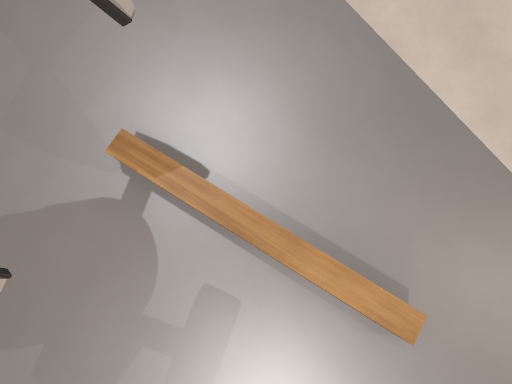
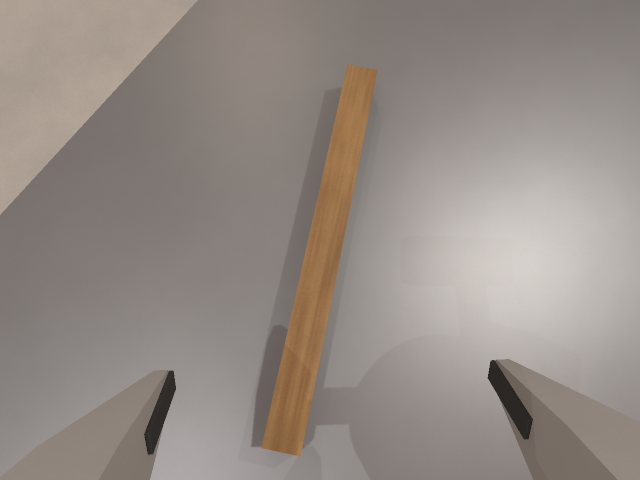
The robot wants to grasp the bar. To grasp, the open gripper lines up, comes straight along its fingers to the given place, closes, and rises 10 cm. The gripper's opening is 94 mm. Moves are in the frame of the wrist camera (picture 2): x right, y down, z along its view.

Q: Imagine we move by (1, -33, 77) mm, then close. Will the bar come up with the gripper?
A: No
